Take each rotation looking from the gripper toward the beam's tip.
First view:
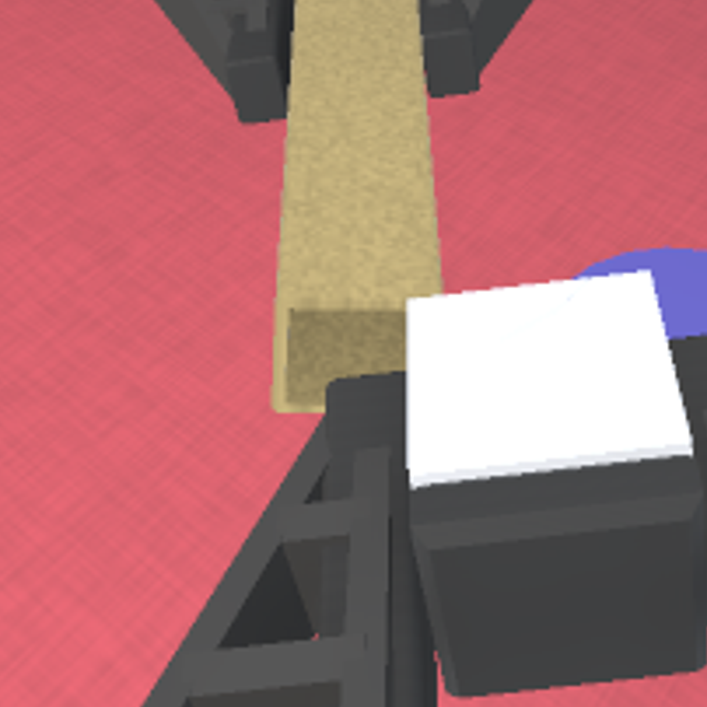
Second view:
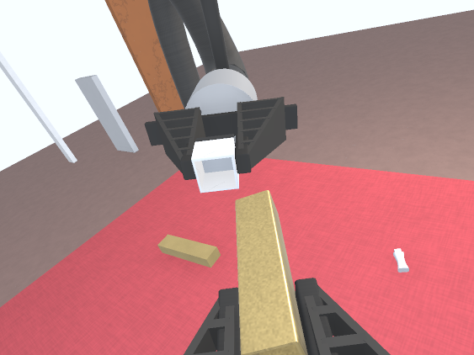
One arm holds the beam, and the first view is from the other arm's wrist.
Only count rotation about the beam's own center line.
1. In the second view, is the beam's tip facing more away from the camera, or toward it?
Away
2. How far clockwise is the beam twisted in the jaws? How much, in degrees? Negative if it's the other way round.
-13
